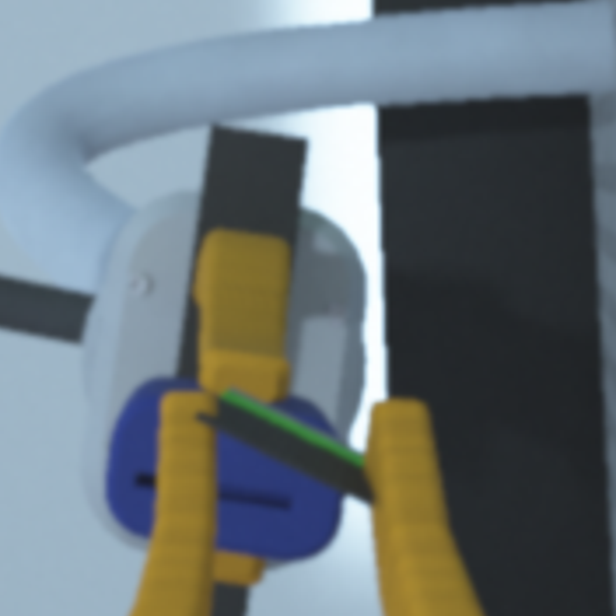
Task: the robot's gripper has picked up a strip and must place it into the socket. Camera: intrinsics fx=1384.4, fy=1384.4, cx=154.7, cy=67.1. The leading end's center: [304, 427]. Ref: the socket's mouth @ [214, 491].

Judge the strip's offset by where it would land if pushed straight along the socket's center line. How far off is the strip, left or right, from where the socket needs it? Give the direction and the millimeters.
11 mm right
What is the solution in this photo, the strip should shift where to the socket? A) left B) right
A
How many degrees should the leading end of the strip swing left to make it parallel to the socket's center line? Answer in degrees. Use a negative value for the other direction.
8
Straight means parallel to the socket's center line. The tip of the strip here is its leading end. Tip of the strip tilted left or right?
Right
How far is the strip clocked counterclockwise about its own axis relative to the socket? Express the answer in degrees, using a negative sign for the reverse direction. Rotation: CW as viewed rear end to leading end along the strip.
-17
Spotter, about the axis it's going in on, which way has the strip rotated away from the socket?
Clockwise
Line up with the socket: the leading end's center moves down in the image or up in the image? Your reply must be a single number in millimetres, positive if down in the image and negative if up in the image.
9
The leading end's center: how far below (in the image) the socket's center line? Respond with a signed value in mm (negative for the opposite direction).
-9
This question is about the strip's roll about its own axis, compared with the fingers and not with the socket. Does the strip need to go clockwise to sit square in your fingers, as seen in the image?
No
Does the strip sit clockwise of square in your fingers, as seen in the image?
Yes
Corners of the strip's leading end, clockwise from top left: [232, 386], [381, 460], [377, 468], [228, 394]
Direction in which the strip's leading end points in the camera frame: [0.18, 0.13, 0.97]
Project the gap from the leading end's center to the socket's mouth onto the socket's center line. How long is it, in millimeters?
Hard to tell when looking along the axis: roughly 7 to 26 mm. A side view would help.
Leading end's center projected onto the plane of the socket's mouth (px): [299, 416]
